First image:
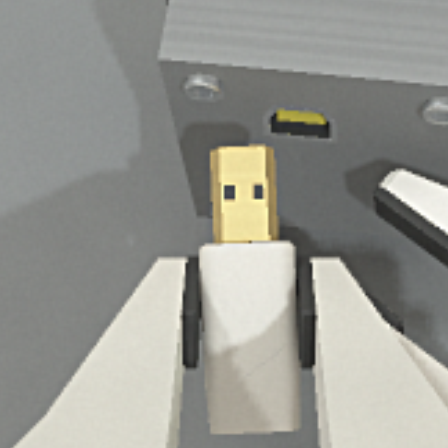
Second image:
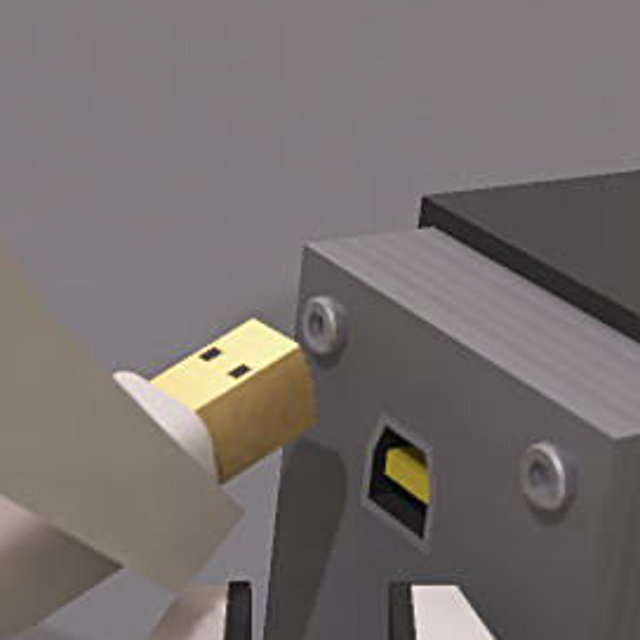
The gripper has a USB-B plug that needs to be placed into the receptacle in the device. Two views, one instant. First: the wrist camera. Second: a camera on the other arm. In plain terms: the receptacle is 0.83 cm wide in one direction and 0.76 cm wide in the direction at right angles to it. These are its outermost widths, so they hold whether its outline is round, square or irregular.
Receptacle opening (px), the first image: (300, 123)
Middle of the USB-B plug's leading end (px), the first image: (242, 150)
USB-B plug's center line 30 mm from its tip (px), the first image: (253, 389)
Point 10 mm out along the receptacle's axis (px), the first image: (291, 191)
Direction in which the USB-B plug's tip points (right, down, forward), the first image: [-0.05, -0.99, 0.12]
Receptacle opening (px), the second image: (400, 479)
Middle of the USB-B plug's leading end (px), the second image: (282, 366)
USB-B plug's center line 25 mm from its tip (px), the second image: (40, 519)
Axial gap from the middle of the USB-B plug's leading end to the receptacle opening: 0.0089 m
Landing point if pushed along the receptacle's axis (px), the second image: (371, 352)
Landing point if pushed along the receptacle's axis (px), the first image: (251, 87)

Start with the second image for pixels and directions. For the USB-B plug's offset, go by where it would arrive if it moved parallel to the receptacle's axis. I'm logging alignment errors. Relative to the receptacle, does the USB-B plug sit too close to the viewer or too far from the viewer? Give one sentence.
It sits too far from the viewer.

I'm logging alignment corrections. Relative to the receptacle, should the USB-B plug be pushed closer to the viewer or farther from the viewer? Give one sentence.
It should be pushed closer to the viewer.

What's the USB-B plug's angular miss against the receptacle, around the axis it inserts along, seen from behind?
4 degrees clockwise

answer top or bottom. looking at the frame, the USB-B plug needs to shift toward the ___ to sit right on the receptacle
bottom

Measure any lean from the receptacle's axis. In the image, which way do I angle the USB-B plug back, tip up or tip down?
Tip down

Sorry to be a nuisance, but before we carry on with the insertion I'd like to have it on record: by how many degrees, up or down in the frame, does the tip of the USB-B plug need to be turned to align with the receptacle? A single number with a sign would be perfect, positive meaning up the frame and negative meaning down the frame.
-20°

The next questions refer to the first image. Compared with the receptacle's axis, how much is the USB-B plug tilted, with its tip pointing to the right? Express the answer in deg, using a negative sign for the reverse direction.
-11

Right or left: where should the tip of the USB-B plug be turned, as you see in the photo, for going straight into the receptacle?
right

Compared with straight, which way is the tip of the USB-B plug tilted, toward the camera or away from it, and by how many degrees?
Toward the camera, 16°

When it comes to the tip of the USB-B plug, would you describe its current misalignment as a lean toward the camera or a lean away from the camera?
Toward
